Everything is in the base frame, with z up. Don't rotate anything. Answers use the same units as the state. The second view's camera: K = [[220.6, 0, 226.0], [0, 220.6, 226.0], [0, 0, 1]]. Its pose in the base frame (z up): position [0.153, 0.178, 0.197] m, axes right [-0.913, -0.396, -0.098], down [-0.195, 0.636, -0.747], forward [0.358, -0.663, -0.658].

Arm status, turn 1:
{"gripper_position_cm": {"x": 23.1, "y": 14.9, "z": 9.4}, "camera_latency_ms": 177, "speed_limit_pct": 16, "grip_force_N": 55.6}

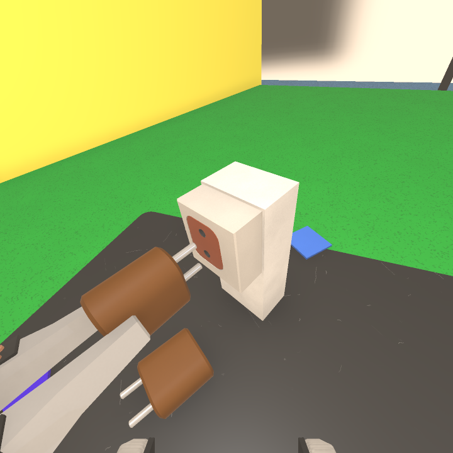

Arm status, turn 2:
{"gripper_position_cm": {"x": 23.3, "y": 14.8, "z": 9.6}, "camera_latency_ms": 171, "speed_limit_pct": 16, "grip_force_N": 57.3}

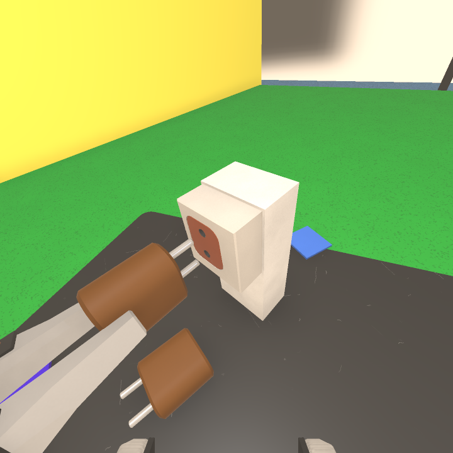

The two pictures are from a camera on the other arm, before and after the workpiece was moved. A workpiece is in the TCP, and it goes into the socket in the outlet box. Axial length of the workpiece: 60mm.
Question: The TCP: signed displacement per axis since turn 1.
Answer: {"x": 0.2, "y": -0.1, "z": 0.2}
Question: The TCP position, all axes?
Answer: {"x": 23.3, "y": 14.8, "z": 9.6}
